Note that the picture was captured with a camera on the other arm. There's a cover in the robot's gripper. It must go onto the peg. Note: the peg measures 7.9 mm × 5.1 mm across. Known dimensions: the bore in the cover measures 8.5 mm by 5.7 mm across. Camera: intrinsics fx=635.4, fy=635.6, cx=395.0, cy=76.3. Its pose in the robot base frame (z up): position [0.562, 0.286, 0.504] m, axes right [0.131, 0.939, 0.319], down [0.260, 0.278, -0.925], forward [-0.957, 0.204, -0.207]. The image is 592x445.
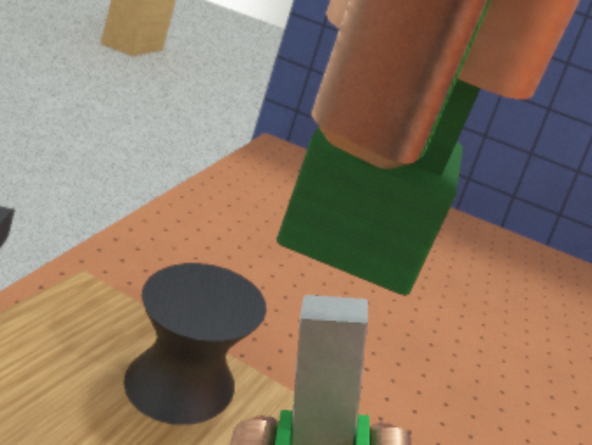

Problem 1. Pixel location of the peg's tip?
[335, 308]
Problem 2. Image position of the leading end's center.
[353, 237]
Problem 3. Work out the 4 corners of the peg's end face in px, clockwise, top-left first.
[304, 294], [368, 299], [367, 323], [299, 318]
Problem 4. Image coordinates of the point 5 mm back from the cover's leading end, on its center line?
[367, 203]
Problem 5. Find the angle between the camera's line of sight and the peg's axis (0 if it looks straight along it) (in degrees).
58.1 degrees
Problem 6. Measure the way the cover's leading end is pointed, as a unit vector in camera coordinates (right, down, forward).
[-0.33, 0.86, 0.38]
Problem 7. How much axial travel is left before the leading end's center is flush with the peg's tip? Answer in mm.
10.2 mm
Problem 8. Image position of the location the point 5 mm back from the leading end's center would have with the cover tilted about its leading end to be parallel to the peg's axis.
[357, 196]
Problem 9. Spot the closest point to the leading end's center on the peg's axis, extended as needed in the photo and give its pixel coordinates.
[342, 229]
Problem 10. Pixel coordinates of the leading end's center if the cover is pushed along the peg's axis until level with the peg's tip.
[346, 318]
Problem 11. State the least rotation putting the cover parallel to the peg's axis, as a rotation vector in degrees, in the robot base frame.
[12, -14, -2]
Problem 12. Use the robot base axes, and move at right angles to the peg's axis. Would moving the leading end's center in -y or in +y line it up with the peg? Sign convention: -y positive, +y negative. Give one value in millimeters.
1.1
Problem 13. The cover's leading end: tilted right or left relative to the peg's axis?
Left
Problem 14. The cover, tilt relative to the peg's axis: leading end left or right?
Left
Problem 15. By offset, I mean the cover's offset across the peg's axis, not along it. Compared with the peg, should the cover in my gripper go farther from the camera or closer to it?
It should go farther from the camera.
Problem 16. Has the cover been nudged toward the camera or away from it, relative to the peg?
Toward it
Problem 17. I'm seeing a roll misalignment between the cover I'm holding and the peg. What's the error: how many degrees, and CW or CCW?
9.6° CW
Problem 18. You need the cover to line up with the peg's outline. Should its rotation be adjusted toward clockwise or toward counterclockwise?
It should be adjusted toward counterclockwise.
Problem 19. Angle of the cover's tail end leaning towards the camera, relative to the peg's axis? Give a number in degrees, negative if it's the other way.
12.6
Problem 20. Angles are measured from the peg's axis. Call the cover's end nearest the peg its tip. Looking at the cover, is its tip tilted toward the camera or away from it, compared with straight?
away
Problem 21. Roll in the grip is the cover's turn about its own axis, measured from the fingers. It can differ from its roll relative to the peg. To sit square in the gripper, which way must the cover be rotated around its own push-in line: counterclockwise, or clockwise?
It must be rotated clockwise, by 8.1 degrees.
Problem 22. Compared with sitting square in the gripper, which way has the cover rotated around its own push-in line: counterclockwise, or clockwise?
It has rotated counterclockwise, by 8.1 degrees.
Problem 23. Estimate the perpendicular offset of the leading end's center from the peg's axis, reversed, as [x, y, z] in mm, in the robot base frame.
[-2.1, -1.1, -0.4]
